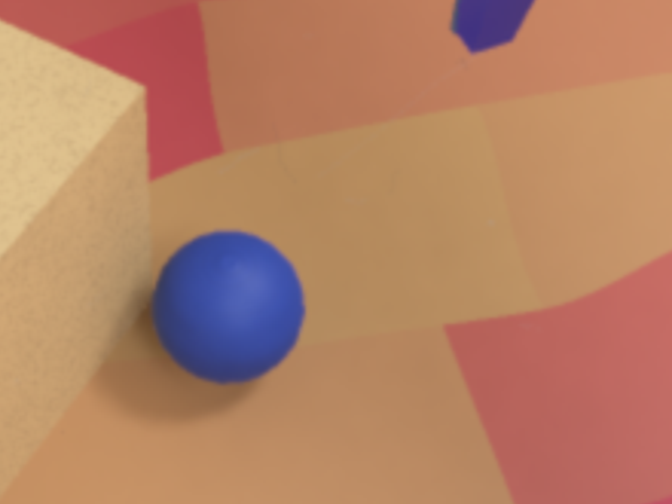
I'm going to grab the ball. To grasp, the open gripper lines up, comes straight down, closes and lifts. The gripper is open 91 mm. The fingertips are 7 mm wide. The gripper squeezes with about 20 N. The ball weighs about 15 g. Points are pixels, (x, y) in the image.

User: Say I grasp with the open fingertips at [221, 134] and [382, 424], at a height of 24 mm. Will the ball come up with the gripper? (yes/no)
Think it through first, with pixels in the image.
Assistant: Way in: clear.
The fingers overlap it by 6 mm from their tips.
They meet a corner or a slope.
That's too steep for friction to hold.
Answer: no
